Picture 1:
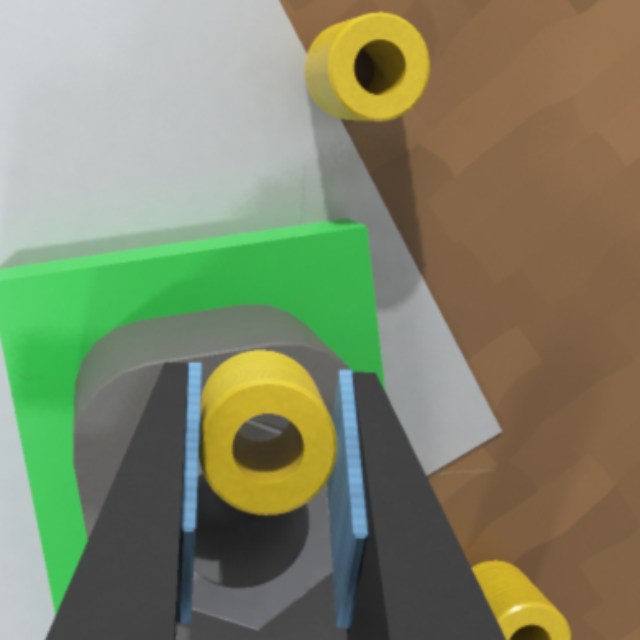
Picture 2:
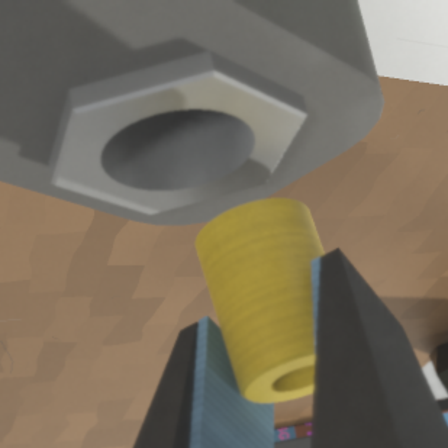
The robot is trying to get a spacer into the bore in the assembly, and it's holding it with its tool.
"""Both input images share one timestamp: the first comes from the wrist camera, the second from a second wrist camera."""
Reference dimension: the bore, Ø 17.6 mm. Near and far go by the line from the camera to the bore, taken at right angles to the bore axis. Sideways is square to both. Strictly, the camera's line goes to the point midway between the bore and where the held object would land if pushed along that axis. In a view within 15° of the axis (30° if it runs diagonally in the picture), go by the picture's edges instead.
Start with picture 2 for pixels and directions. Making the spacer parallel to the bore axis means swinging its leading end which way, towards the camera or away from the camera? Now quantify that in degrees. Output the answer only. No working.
towards, 1 deg

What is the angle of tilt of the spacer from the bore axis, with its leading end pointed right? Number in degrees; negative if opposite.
-6

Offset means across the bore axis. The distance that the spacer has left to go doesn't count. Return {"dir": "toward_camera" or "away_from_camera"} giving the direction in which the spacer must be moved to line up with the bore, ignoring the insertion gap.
{"dir": "toward_camera"}

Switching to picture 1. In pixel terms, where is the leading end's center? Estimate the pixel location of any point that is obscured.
[260, 410]

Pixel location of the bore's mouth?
[242, 524]

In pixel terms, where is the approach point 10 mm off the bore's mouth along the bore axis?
[252, 550]

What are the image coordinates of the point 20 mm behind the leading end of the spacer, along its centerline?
[268, 447]

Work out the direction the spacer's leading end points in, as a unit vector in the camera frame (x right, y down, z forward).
[-0.08, -0.22, 0.97]

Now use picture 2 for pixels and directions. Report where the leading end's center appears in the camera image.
[253, 230]

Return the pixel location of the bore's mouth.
[178, 152]

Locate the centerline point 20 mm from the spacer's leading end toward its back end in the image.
[300, 374]

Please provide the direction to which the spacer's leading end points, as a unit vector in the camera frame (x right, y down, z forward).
[-0.31, -0.89, 0.33]

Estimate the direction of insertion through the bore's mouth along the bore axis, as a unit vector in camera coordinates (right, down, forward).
[-0.21, -0.92, 0.32]

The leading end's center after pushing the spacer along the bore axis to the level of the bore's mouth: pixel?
[246, 199]

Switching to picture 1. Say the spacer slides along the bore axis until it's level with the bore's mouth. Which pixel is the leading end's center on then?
[255, 402]
